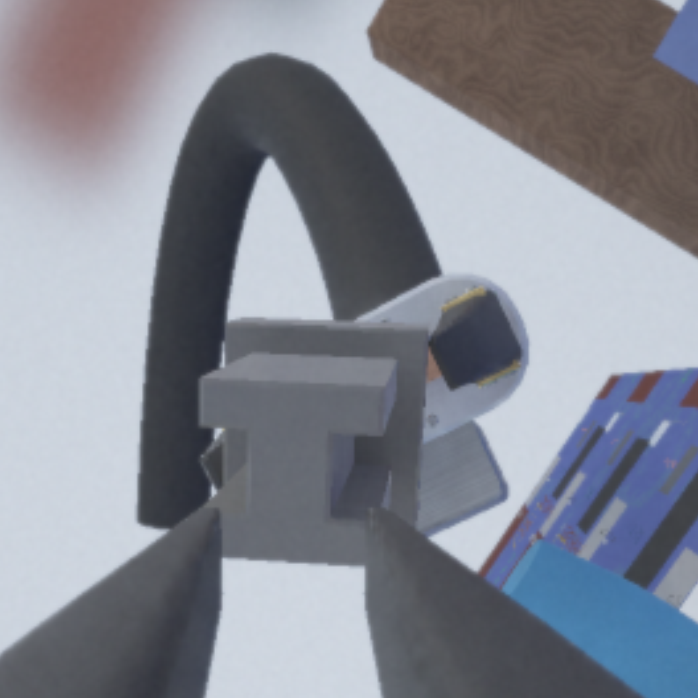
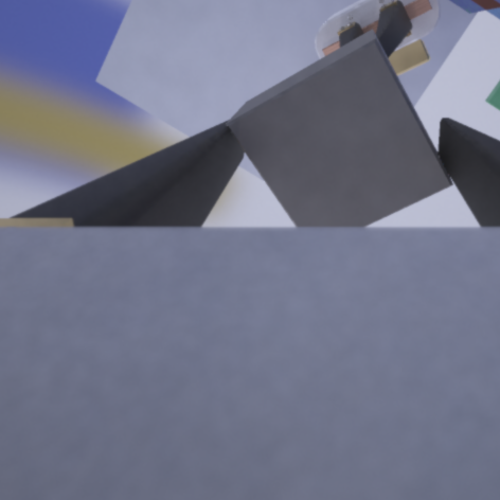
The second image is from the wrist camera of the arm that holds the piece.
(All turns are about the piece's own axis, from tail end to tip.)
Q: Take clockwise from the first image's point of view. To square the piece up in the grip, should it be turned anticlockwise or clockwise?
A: anticlockwise

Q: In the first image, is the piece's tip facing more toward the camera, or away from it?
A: toward

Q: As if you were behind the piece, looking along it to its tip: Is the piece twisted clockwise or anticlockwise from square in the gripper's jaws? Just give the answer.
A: anticlockwise

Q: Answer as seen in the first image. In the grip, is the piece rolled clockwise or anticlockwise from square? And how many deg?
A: 30° clockwise
